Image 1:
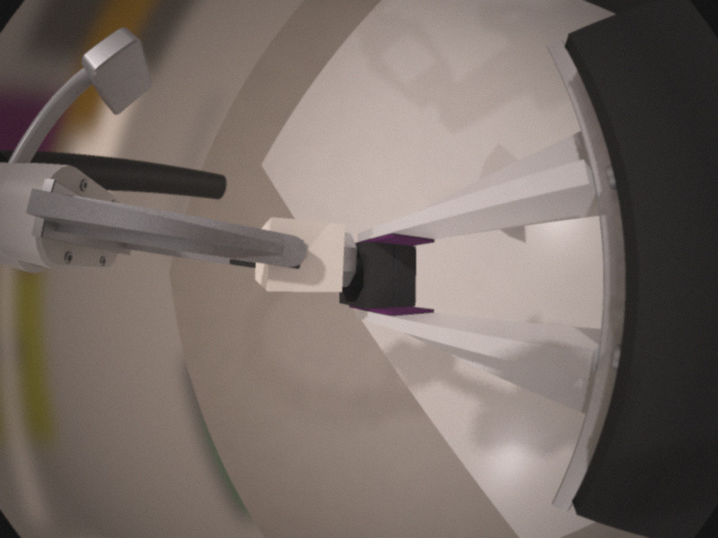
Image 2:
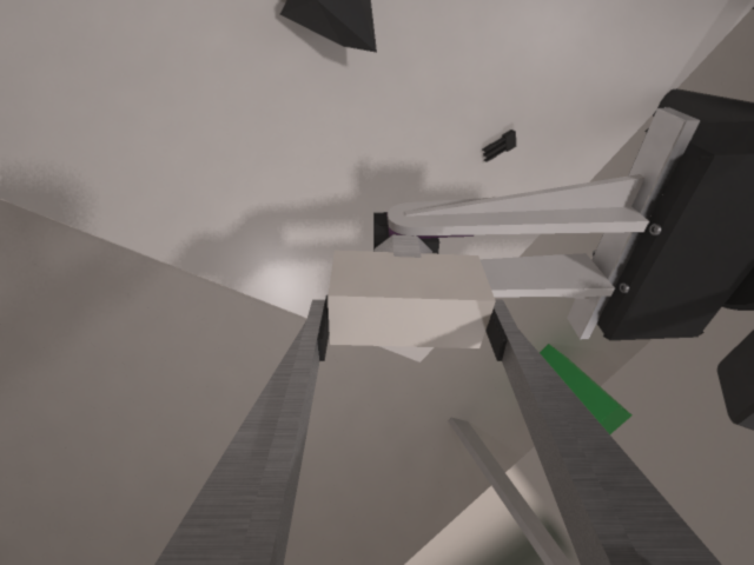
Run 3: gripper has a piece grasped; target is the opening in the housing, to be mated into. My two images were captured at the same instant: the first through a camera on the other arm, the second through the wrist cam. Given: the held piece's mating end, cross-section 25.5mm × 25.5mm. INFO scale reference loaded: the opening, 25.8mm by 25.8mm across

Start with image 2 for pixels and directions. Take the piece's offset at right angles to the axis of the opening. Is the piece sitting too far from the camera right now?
No
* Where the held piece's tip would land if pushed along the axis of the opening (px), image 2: [401, 255]
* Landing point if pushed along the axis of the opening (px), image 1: [349, 259]
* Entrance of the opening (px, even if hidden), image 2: [405, 268]
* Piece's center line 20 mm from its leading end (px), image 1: [306, 257]
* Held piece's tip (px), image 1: [345, 259]
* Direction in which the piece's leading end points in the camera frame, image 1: [0.90, 0.03, 0.44]

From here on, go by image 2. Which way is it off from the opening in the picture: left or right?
Left
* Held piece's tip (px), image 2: [402, 258]
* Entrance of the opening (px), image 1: [351, 275]
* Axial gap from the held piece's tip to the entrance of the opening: 2.1 mm
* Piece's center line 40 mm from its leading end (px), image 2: [408, 321]
